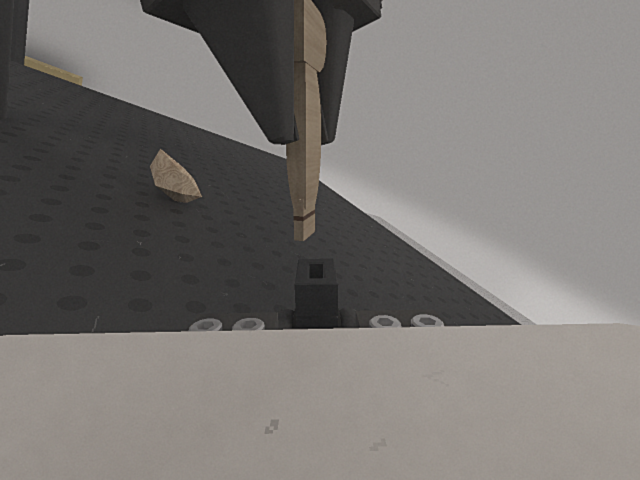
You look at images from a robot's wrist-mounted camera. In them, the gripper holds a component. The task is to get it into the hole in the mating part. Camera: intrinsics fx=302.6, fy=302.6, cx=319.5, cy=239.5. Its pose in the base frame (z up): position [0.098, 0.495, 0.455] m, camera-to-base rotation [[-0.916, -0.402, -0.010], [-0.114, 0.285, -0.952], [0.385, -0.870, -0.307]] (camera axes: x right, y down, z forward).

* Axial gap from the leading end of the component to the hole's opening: 10 mm

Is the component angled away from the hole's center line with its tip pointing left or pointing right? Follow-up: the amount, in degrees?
1 deg left

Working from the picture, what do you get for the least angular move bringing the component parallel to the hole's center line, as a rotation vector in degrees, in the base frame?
[1, 1, 0]
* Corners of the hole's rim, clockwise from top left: (309, 262), (322, 262), (323, 277), (308, 277)
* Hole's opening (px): (316, 269)

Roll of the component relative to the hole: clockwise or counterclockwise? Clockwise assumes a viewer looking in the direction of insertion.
Clockwise

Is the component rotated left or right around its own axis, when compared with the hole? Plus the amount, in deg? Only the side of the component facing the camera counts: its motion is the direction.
18 deg left
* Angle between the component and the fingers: 15 deg

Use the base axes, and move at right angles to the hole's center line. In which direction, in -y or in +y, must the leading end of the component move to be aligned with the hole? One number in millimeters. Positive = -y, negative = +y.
-2

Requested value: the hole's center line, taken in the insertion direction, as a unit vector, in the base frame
[-0.40, 0.00, -0.92]

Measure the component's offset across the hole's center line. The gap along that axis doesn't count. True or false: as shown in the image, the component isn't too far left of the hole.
False

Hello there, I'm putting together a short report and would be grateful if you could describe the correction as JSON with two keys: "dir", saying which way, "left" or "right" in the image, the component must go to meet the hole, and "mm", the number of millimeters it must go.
{"dir": "right", "mm": 3}

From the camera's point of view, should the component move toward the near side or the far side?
Toward the near side.

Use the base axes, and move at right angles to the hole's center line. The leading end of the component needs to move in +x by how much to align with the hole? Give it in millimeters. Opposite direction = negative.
-3
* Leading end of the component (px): (304, 235)

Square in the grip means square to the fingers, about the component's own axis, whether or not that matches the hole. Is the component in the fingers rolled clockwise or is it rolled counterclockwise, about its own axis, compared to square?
Counterclockwise
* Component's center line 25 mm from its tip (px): (304, 151)

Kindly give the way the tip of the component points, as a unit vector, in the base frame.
[-0.37, -0.02, -0.93]
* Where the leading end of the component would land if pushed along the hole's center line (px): (305, 266)

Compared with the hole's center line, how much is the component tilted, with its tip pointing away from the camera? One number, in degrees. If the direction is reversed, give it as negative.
1

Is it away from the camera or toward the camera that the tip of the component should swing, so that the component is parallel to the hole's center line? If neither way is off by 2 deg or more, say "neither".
neither
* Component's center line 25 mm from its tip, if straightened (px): (302, 151)

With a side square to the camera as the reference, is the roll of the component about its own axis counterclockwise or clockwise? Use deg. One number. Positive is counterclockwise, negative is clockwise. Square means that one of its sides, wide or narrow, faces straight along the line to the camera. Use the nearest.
-20
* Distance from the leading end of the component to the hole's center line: 4 mm
